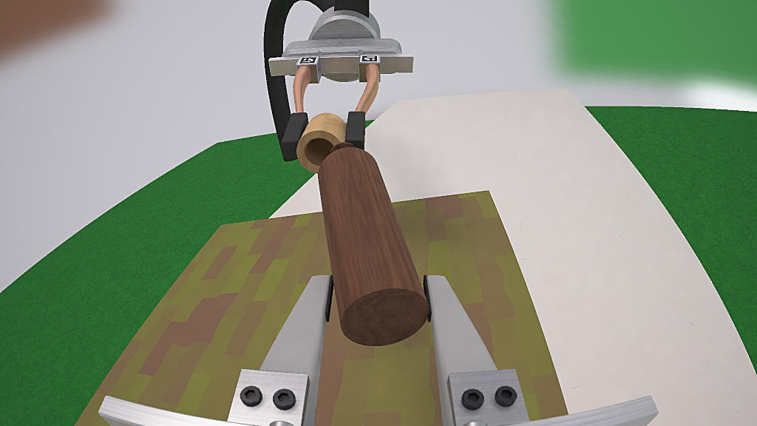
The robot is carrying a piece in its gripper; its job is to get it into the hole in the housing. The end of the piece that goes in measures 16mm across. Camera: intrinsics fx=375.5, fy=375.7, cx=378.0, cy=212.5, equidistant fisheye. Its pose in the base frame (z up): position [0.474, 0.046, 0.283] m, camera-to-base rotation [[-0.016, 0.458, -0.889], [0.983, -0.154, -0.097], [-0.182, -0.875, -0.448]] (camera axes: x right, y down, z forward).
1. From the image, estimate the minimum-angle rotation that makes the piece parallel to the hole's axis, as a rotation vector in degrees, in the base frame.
[-1, -5, -10]
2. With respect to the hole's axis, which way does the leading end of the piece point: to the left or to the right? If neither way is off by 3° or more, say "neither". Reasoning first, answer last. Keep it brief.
Leading end at [343, 154]
50 mm back along its center line: [356, 205]
If it were straight, that would be at [333, 201]
The difference has a component of 22.4 px to the right
At about 2.34 px/mm, that's 22.4 / 2.34 = 9.6 mm
Its tail end leans asin(9.6 / 50) = 11° that way, so its leading end points to the left
Final answer: left
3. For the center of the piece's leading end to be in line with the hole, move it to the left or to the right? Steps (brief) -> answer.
Leading end at [343, 154], hole at [319, 152]
Gap along the axis ≈ 1.5 mm
Pushed straight in, it lands at [343, 153]
Its miss has a component of 23.3 px to the right
Scale that way ≈ 1.83 px/mm
Offset = 23.3 / 1.83 = 12.7 mm
Final answer: left
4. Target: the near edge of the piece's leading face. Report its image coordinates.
[347, 142]
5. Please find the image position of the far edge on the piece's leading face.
[340, 166]
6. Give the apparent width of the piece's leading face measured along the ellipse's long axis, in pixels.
27
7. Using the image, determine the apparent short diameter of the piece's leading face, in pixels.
24
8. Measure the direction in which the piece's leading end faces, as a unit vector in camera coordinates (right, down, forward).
[-0.19, -0.56, 0.81]
